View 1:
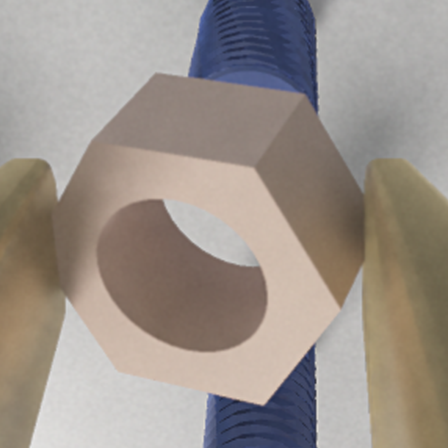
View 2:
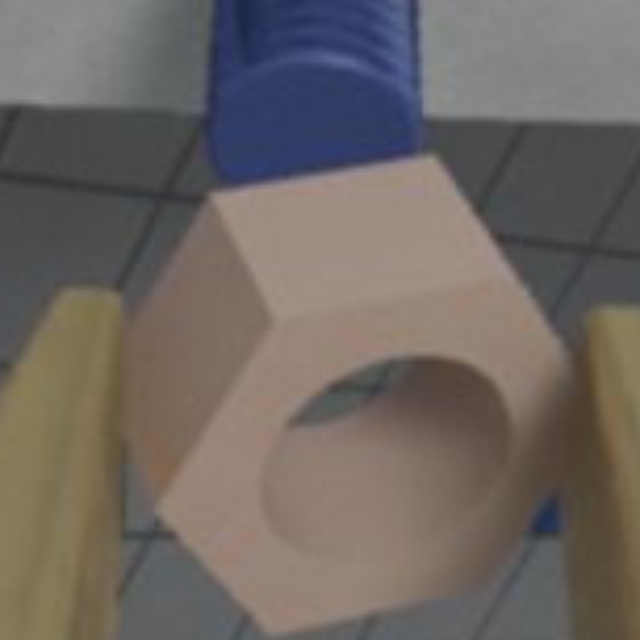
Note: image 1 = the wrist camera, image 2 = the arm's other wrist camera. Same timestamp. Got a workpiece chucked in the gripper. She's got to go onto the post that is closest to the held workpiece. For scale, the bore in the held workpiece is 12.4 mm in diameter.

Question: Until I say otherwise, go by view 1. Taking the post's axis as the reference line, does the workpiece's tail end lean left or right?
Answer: left
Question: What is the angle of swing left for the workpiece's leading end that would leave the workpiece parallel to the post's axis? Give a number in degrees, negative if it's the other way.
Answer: 18
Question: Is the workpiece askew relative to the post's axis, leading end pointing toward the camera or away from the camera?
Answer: toward
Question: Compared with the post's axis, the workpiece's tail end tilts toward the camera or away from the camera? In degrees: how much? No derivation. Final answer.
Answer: away, 7 degrees
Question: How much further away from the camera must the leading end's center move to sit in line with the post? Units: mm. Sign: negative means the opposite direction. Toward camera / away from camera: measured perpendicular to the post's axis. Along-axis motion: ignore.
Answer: 1.0
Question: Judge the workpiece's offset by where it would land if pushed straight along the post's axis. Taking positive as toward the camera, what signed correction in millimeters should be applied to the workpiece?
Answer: -1.0 mm
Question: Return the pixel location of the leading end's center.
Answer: (236, 196)
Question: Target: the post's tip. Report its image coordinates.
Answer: (249, 130)
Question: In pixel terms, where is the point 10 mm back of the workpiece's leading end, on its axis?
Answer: (181, 276)
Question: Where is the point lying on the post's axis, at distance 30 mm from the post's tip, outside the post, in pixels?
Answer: (230, 344)
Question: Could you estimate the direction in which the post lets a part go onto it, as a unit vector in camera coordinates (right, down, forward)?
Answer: [0.00, -0.41, 0.91]
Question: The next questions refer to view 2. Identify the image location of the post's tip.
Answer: (313, 144)
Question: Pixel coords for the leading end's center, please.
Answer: (318, 330)
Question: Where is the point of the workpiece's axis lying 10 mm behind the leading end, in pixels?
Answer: (386, 459)
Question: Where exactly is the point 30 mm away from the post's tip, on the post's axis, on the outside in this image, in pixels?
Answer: (306, 570)
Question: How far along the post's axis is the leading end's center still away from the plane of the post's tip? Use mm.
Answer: 13.4 mm
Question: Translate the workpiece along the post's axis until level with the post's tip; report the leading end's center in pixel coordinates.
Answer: (320, 160)
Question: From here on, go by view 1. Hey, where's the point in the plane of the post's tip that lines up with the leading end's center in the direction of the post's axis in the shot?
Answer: (243, 119)
